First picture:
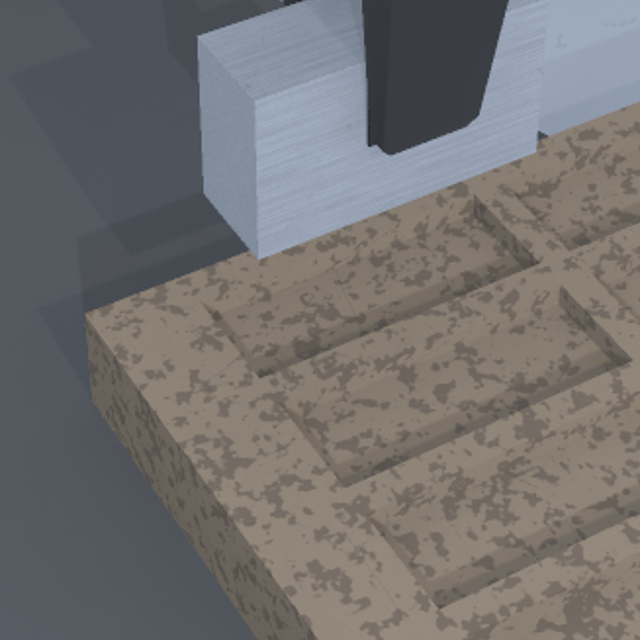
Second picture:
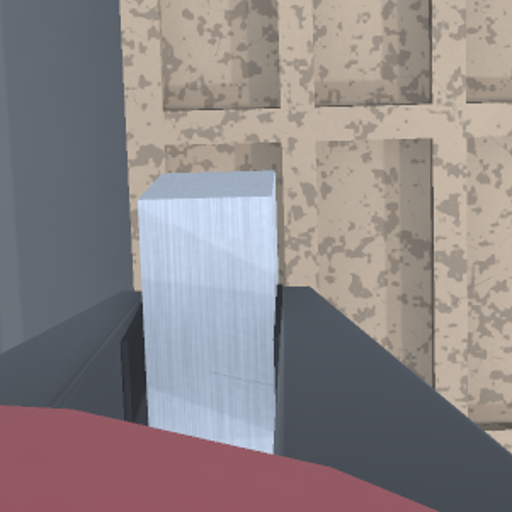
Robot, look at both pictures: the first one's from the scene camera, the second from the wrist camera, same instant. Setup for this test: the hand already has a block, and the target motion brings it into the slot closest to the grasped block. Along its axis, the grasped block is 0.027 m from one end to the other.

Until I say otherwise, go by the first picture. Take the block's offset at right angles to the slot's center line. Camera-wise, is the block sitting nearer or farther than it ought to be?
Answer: nearer
